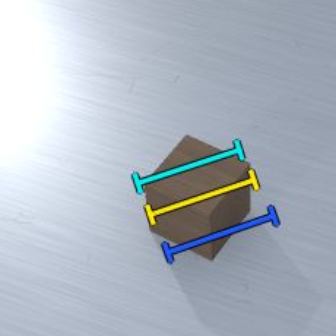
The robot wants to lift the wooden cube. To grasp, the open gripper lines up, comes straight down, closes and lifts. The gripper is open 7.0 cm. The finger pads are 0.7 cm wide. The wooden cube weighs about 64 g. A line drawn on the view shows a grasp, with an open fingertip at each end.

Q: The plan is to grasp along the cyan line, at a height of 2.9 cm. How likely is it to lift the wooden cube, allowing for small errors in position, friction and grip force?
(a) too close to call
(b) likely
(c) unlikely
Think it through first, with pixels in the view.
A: Open fingertips: [137, 183] and [239, 150]
Way in: clear.
The fingers overlap it by 1.8 cm from their tips.
They meet a corner or a slope.
That's too steep for friction to hold.
Answer: c
